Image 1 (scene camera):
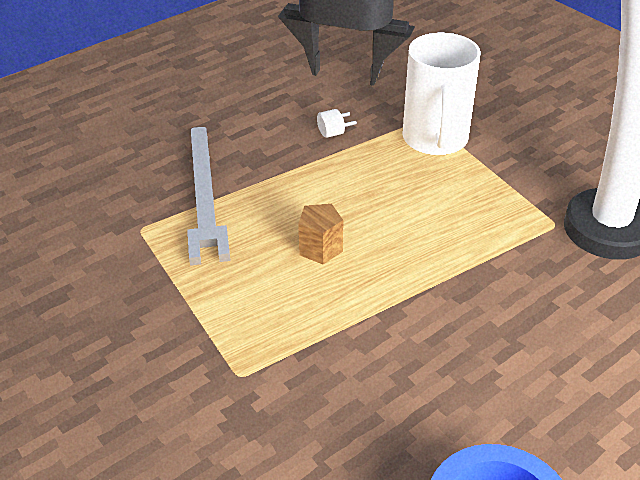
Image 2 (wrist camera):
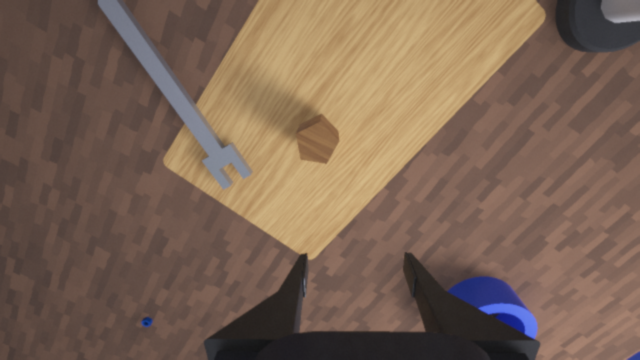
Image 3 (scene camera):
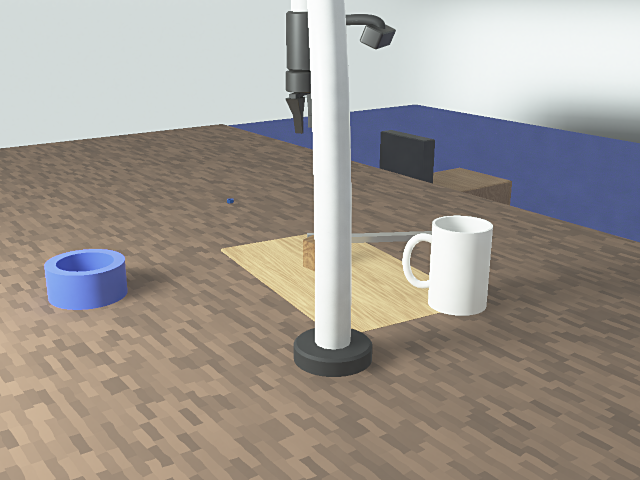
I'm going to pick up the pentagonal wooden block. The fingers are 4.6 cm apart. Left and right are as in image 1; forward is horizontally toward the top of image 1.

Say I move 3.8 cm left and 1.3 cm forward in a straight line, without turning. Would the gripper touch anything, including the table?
No
